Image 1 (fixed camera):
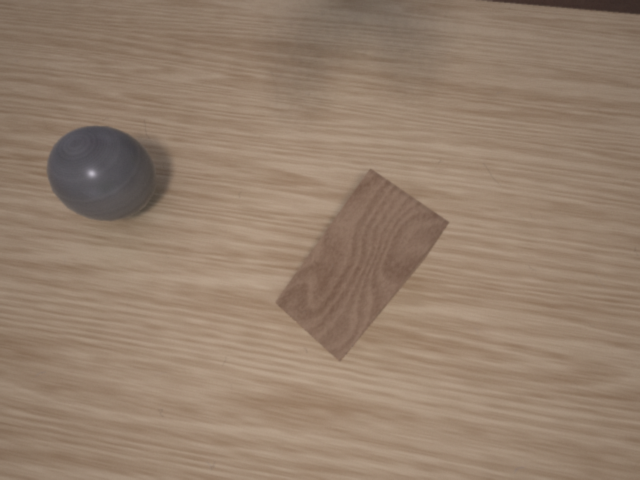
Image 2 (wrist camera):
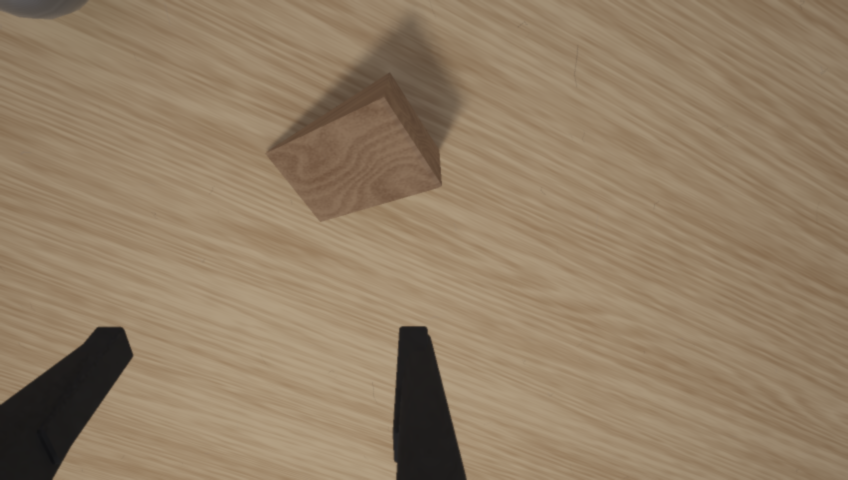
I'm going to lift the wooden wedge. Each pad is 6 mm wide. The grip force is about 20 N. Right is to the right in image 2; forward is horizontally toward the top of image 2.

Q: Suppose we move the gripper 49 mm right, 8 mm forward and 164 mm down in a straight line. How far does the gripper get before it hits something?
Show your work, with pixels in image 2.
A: Path of the gripper's tip: (264, 340) to (453, 102)
Height above the table: 164 mm to 0 mm
After 134 mm, a finger hits the wooden wedge at (360, 121).
Answer: About 134 mm
